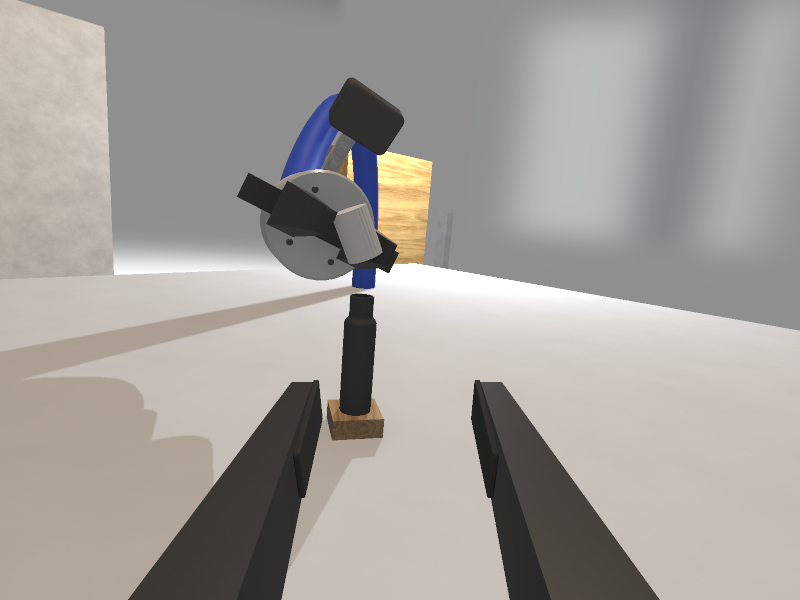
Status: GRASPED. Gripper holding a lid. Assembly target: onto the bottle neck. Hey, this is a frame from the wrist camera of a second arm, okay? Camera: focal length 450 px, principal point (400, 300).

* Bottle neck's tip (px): (362, 295)
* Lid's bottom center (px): (365, 257)
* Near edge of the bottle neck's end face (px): (362, 298)
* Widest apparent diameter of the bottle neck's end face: 24 px
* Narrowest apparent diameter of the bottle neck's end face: 4 px
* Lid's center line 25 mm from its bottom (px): (350, 215)
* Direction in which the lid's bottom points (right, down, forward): [0.31, 0.90, 0.31]
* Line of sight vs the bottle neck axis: 79.4°
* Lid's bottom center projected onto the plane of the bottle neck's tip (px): (363, 296)

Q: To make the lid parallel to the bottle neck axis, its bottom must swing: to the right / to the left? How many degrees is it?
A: Left, 23.1°

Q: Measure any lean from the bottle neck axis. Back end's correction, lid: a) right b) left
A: a

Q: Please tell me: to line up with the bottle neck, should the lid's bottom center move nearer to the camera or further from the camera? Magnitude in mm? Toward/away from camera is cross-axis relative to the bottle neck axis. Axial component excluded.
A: Can't tell exactly from this view: somewhere between 10.0 mm nearer and 3.0 mm further. A closer look or another angle would help.

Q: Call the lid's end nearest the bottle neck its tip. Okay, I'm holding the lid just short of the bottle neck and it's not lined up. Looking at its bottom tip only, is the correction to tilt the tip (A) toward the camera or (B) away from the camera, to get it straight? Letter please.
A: A

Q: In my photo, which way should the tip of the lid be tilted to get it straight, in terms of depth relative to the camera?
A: Toward the camera
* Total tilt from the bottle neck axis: 24.0°
